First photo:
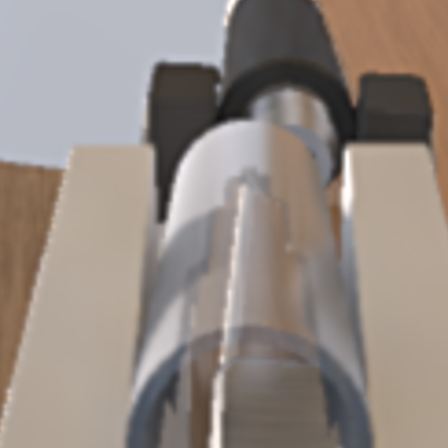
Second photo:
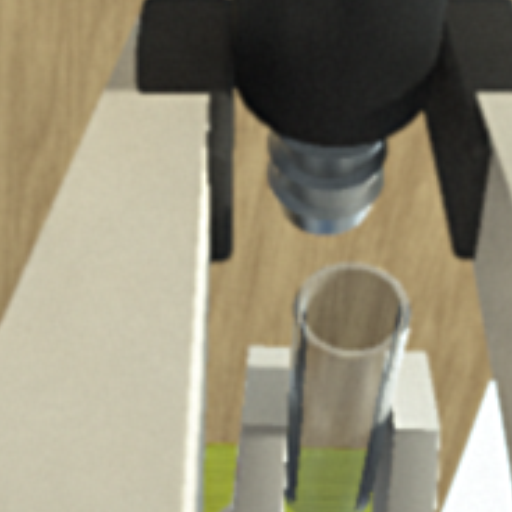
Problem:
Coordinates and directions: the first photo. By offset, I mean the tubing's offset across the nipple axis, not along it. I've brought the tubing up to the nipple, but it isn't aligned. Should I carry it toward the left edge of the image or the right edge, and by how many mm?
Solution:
The right edge, 4.8 mm

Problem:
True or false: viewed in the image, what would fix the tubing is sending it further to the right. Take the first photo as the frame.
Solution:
True

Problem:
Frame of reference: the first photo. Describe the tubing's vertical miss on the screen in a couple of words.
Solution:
Too far up
